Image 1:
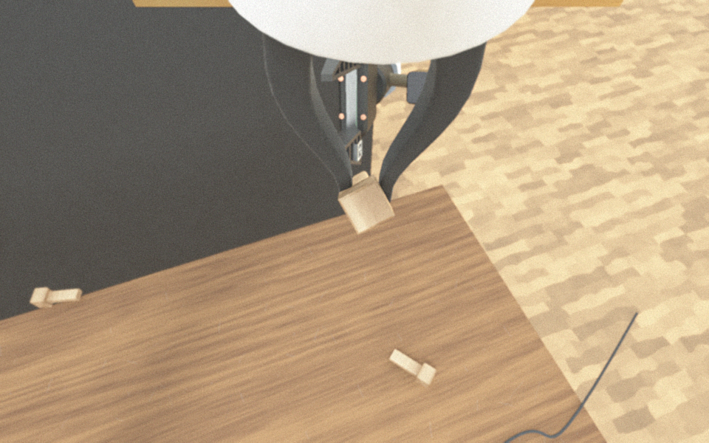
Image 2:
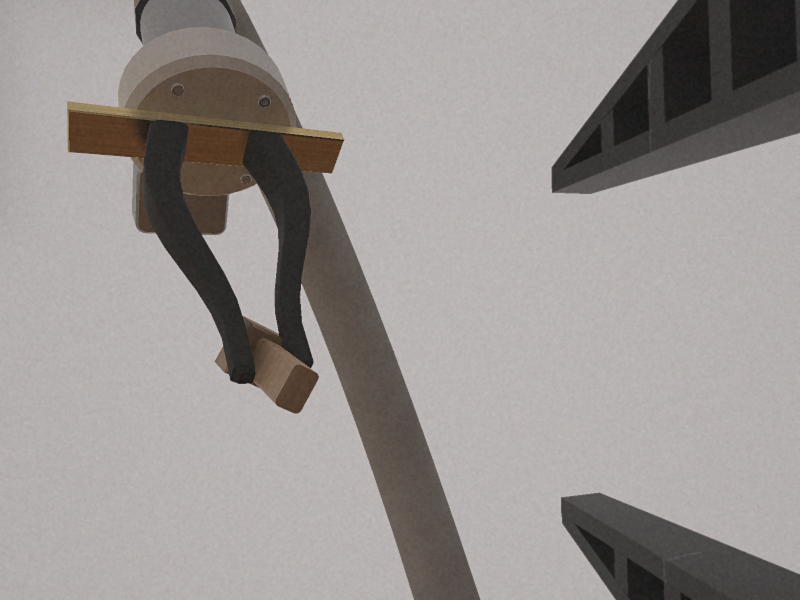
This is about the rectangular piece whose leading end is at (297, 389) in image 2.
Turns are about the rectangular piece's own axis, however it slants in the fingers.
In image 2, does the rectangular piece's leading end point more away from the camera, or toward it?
toward
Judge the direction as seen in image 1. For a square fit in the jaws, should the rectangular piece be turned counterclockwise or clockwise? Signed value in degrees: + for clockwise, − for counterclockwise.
28
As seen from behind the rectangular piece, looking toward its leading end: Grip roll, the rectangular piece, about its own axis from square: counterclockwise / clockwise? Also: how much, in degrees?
counterclockwise, 28 deg
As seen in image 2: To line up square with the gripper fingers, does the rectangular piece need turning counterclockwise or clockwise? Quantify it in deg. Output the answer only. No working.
counterclockwise, 28 deg
